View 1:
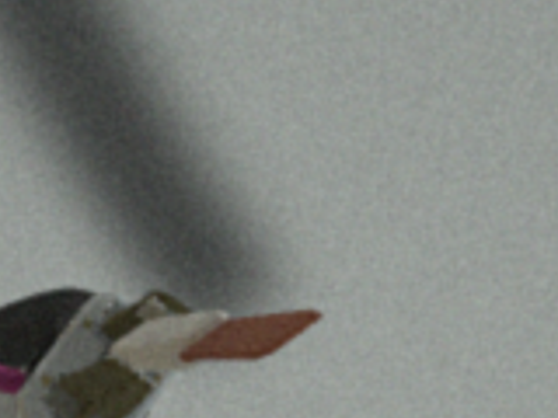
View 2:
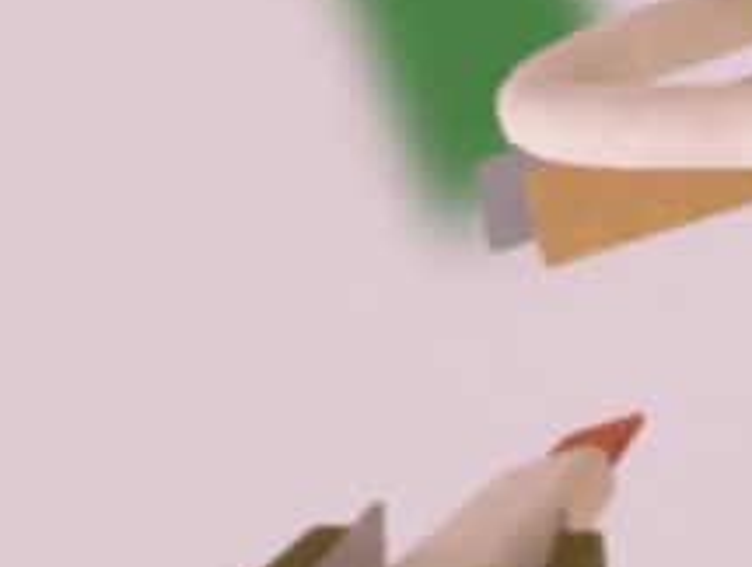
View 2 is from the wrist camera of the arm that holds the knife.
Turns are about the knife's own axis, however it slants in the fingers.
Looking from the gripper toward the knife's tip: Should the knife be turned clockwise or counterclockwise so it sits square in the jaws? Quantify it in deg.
clockwise, 18°
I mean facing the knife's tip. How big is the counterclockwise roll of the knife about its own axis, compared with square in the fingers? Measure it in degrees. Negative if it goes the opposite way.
-18
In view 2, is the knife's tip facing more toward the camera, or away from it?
away
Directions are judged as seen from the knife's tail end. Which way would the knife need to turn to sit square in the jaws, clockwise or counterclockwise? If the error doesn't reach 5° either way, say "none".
clockwise
